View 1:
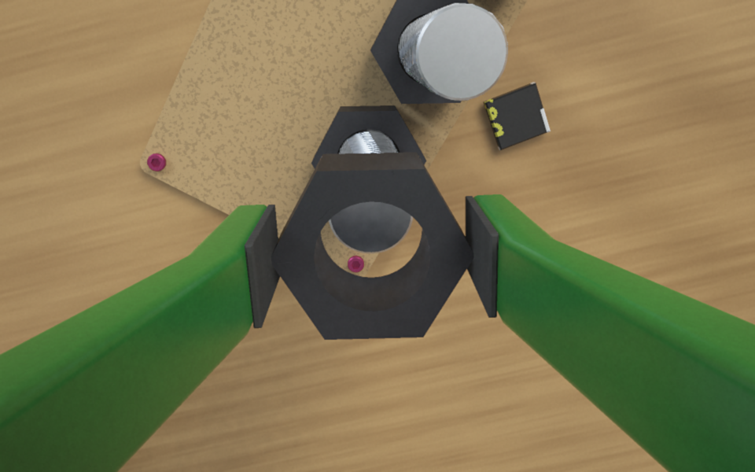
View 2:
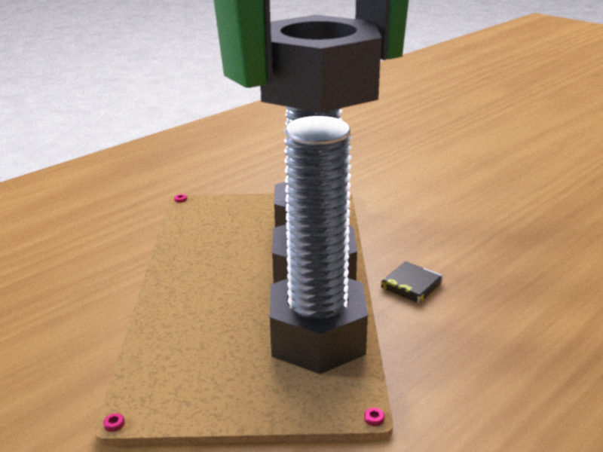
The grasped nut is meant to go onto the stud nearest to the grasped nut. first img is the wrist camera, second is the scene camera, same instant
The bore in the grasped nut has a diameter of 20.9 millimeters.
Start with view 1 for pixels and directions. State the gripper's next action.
It's lined up and straight, so slide it straight on.
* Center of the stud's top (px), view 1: (370, 214)
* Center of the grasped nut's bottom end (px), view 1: (371, 230)
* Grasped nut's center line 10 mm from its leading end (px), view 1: (371, 245)
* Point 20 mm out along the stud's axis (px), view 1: (371, 242)
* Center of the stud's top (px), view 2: (317, 127)
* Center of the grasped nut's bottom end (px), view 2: (318, 90)
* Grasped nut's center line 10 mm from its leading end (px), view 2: (318, 55)
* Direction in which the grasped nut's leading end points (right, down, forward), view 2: [0.01, 0.87, 0.50]
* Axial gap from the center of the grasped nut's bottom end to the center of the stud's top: 11.3 mm
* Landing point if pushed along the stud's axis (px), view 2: (318, 128)
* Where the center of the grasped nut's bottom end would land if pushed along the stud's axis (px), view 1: (370, 215)
